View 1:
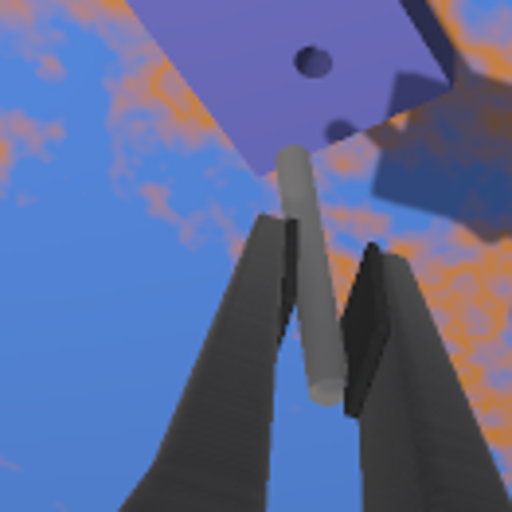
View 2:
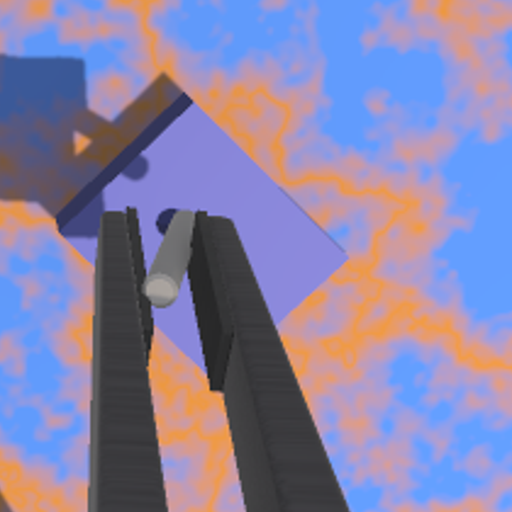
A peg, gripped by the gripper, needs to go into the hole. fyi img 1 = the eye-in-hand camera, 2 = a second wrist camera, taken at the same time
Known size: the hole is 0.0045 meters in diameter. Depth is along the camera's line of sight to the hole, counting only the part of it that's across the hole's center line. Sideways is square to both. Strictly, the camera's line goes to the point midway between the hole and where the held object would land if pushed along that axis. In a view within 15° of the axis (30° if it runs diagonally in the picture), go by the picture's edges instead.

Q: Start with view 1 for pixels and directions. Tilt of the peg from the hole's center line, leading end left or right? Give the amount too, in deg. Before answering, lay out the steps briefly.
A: Leading end at x=292, y=155
30 mm back along its center line: x=324, y=356
If it were straight, that would be at x=252, y=335
The difference has a component of 75.6 px right
At about 10.44 px/mm, that's 75.6 / 10.44 = 7.2 mm
Its tail end leans asin(7.2 / 30) = 14° that way, so its leading end points left
So: 14 degrees left
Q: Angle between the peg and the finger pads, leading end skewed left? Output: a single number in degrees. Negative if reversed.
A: +14
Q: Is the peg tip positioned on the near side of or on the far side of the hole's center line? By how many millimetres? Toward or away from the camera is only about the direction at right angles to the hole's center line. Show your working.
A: View 1: leading end at x=292, y=155, hole at x=313, y=63
View 2: leading end at x=186, y=222, hole at x=171, y=223
Let g be the gap along the axis, d the offset away from view 1's camera, and s the offset to the right in view 1
s ≈ -0.1 mm
In view 1 it looks 10.7 mm out along the axis: 0.52 g + 0.86 d = 10.7
In view 2 it looks 0.9 mm out along the axis: 0.31 g - 0.85 d - 0.42 s = 0.9
Solving: g = 13.9 mm, d = 4.1 mm
So: 4.1 mm to the far side
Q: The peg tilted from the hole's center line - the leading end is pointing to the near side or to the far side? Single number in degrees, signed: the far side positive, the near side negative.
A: -3
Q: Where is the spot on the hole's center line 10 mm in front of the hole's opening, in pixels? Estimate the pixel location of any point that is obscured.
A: x=303, y=107
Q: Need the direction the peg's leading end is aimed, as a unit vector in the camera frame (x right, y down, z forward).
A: [-0.12, -0.68, 0.72]
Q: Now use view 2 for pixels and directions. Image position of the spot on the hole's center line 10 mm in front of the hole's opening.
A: x=181, y=242
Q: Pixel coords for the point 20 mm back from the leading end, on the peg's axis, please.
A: x=172, y=258
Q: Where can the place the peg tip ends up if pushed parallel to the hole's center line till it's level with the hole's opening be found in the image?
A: x=171, y=197
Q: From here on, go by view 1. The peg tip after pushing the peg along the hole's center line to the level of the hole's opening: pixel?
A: x=306, y=91
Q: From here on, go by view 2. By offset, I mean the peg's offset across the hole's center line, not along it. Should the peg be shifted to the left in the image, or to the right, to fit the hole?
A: It should be shifted to the left.
